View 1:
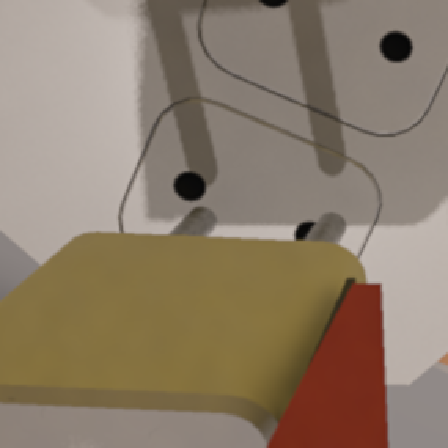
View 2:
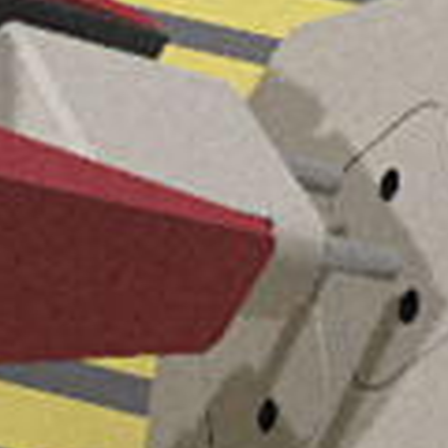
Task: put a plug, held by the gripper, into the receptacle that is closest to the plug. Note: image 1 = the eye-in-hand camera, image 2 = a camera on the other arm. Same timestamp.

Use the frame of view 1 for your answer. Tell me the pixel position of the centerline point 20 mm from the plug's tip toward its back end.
(214, 291)
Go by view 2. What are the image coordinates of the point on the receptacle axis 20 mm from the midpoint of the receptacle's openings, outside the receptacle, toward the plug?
(275, 214)
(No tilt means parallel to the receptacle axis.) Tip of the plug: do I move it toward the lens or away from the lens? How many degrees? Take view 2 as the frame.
Toward the lens, 4°
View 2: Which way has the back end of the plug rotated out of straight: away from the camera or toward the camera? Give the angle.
Toward the camera, 4°
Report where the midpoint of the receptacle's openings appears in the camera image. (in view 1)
(250, 211)
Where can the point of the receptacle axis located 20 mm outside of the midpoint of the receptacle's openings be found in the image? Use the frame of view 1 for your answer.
(205, 274)
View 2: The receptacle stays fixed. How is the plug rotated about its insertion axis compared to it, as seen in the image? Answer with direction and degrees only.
counterclockwise 24 degrees
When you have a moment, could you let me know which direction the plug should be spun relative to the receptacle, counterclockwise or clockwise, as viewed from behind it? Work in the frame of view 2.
Clockwise
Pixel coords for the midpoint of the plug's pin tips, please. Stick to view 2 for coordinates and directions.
(364, 223)
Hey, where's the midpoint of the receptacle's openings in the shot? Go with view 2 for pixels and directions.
(398, 244)
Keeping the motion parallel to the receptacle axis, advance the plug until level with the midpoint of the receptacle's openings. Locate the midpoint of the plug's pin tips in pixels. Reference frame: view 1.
(275, 210)
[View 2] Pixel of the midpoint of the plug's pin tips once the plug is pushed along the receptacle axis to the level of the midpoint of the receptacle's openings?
(388, 229)
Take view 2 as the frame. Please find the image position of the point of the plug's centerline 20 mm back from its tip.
(245, 196)
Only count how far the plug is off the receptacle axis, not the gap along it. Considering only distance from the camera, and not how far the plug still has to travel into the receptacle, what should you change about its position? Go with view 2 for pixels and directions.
Move it closer to the camera
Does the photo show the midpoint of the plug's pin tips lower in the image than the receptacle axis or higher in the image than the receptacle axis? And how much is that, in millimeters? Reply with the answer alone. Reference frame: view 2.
1.6 mm higher
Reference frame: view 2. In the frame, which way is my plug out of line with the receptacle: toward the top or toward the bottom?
top
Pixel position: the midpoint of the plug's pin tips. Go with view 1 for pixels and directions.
(268, 221)
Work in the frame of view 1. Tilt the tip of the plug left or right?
Left
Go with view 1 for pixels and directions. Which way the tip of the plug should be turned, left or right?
It should be turned to the left.
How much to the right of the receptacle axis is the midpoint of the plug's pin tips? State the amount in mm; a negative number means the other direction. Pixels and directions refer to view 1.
3.7
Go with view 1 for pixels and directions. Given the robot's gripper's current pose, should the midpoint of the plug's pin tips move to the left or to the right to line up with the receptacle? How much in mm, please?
3.7 mm left
